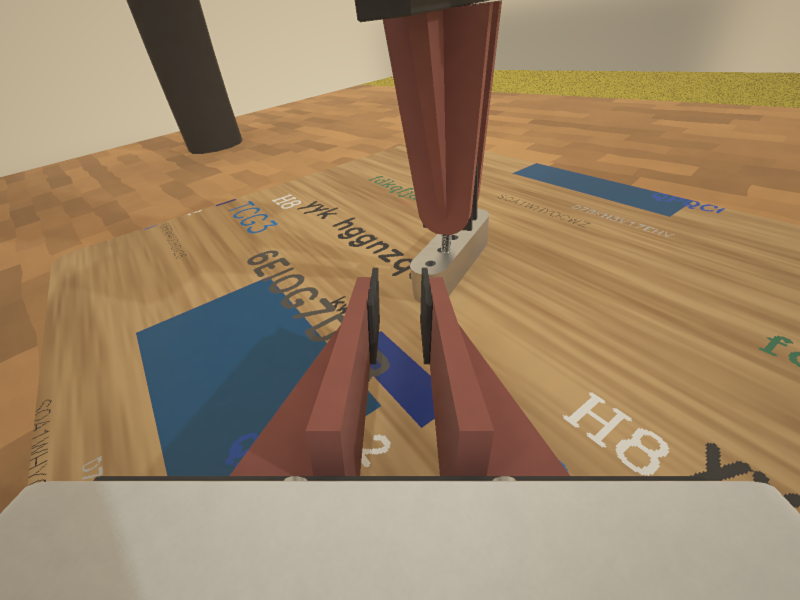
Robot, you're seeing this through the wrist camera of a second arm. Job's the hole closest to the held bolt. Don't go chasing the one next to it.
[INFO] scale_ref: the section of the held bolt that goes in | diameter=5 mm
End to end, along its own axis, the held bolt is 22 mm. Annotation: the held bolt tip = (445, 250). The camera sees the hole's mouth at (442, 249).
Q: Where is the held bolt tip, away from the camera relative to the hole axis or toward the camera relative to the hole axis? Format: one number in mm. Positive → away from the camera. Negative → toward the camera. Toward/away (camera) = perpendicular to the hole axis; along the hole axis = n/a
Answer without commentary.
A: -1.6

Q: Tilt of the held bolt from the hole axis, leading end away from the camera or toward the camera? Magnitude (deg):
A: Can't tell exactly from this view: probably between 10 degrees toward and 17 degrees away. I'd look again from closer, or from another side.
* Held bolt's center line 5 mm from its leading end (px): (446, 242)
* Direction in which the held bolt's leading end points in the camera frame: [0.03, 0.76, 0.65]
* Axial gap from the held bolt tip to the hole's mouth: 0.4 mm
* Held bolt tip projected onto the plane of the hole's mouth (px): (445, 251)
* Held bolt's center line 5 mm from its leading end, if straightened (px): (445, 241)
